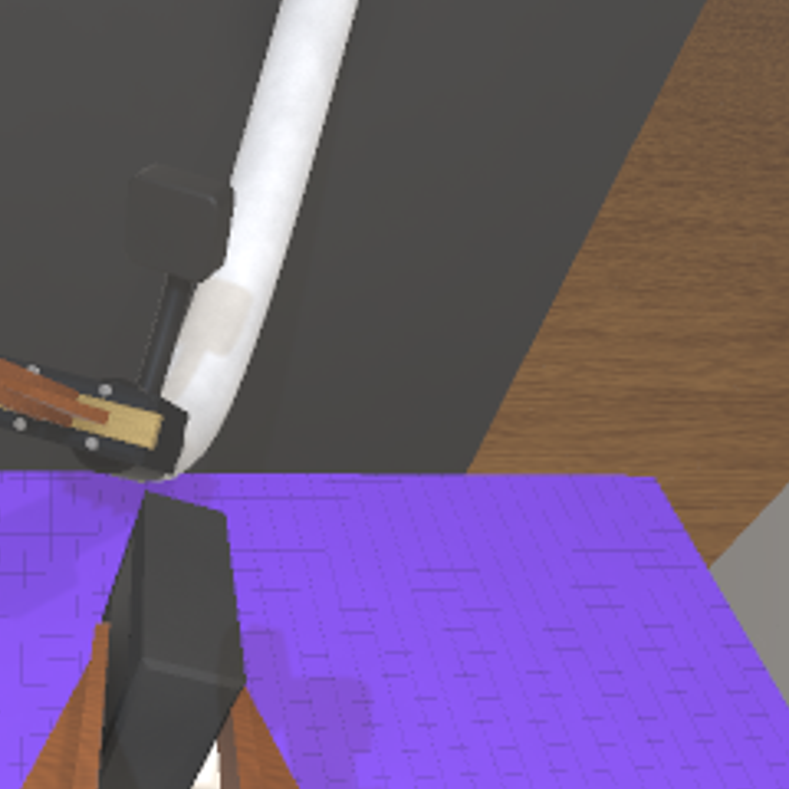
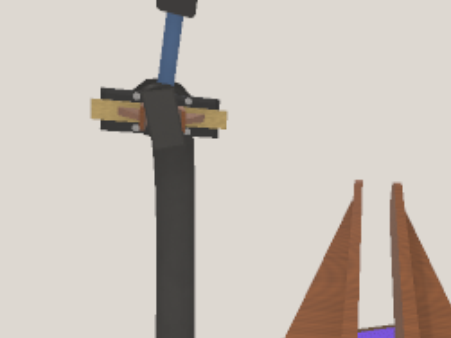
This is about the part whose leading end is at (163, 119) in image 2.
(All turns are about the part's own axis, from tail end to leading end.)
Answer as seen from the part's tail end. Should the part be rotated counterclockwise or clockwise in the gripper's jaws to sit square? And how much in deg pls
counterclockwise, 12.8°
